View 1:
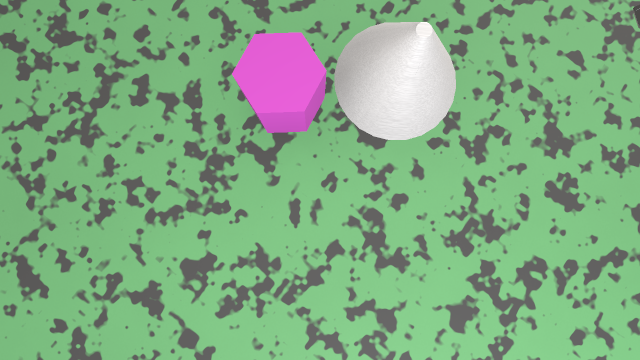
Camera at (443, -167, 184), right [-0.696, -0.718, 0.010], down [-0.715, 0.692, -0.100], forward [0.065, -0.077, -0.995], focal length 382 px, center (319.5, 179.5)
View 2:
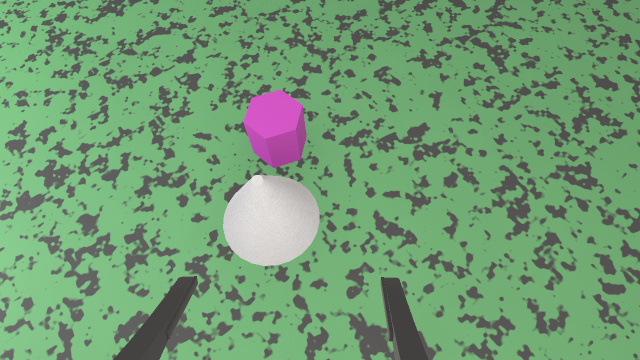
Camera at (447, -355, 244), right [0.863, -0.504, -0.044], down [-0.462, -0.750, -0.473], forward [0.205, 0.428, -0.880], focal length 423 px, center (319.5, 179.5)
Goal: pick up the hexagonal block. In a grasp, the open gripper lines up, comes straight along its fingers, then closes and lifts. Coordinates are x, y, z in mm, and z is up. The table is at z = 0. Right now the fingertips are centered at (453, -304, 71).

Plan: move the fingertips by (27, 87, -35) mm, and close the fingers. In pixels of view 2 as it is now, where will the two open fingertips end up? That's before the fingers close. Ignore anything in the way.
(202, 146) and (330, 145)

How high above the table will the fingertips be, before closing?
36 mm

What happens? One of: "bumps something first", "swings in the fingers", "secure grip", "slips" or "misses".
misses

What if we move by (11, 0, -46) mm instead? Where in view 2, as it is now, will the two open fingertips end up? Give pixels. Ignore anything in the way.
(242, 292) and (390, 293)

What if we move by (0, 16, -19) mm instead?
(196, 261) and (357, 261)

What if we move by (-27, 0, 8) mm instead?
(127, 309) and (323, 311)

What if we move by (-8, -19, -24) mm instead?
(212, 340) and (384, 342)

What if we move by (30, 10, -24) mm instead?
(261, 243) and (416, 243)

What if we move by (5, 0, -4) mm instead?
(211, 275) and (389, 276)

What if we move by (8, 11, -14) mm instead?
(213, 257) and (378, 258)
